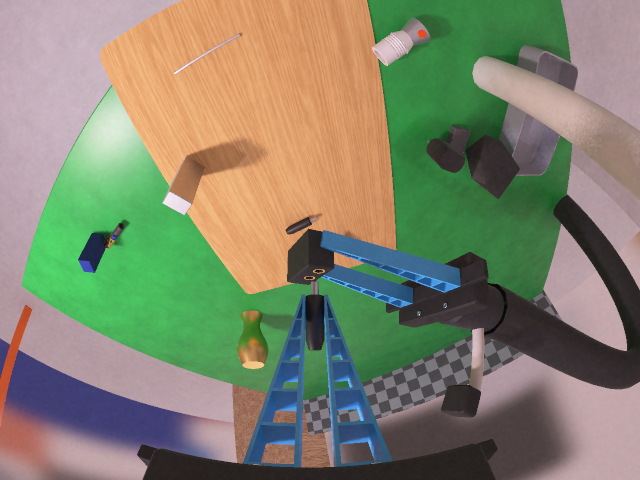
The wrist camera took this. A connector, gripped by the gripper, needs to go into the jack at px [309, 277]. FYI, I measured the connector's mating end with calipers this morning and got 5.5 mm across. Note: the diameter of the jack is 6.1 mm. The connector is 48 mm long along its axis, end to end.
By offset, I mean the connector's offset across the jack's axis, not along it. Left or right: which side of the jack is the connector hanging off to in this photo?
right
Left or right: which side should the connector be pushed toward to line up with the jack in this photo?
left
